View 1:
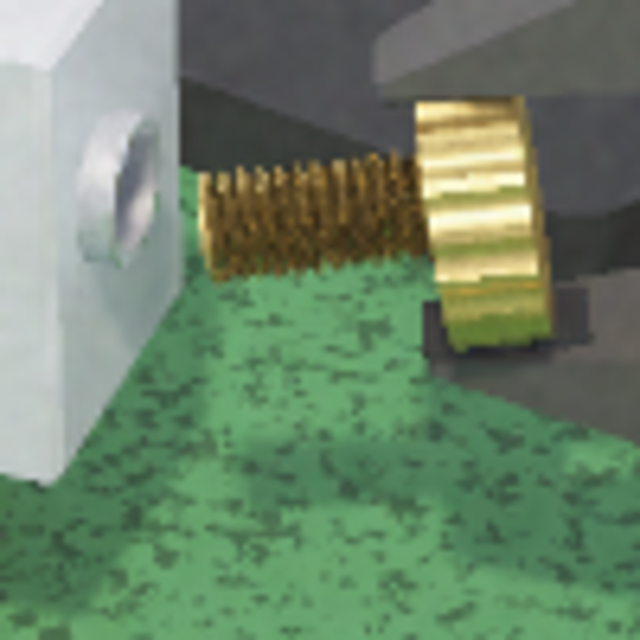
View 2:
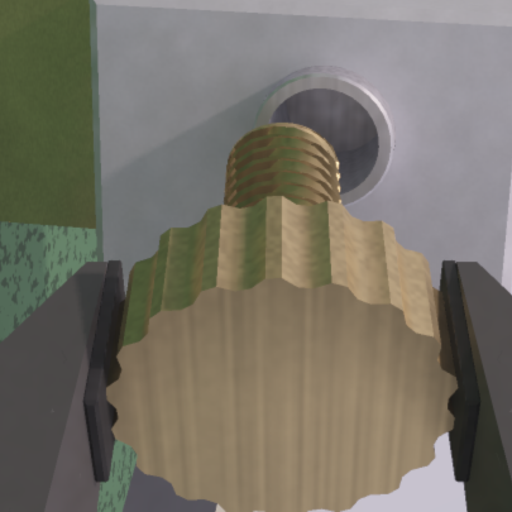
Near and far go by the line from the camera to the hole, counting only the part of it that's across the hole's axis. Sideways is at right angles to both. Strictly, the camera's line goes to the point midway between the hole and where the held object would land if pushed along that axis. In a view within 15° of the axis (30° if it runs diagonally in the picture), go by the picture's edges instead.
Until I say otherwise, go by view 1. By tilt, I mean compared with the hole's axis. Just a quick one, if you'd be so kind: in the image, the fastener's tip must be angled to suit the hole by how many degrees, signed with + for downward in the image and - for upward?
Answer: -17°

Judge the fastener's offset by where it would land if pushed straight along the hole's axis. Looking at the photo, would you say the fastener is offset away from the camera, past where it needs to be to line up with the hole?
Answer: Yes

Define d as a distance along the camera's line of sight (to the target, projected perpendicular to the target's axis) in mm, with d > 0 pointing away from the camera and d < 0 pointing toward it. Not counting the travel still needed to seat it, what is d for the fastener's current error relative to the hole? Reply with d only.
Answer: 3

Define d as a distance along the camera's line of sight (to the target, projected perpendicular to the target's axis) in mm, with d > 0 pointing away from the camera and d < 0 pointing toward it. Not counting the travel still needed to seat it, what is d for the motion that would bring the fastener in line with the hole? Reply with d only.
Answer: -3

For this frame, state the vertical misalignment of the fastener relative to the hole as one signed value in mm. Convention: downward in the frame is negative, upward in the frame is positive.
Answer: -3 mm

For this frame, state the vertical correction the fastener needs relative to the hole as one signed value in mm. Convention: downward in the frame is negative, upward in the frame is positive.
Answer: +3 mm

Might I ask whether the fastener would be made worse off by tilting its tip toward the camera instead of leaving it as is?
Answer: Yes

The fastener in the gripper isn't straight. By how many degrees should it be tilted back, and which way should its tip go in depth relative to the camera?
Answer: 10°, tip away from the camera
